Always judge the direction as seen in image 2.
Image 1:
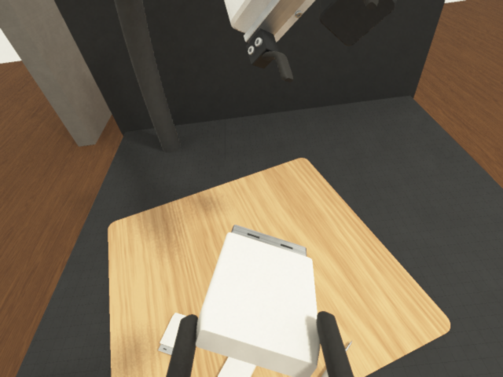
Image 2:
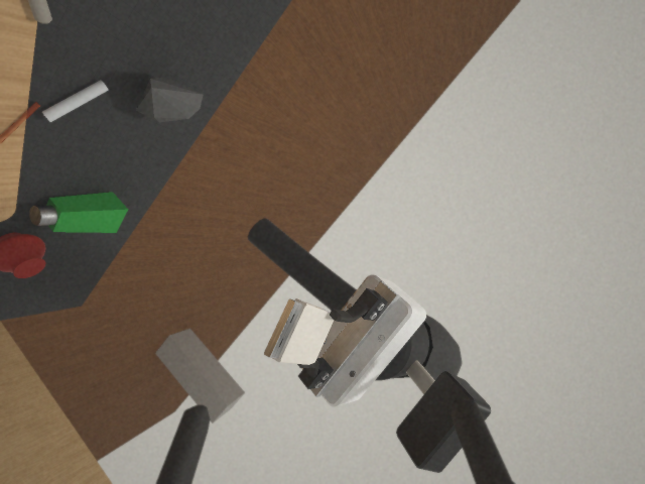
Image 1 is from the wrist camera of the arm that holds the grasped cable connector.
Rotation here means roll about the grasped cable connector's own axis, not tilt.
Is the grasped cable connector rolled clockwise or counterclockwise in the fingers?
counterclockwise
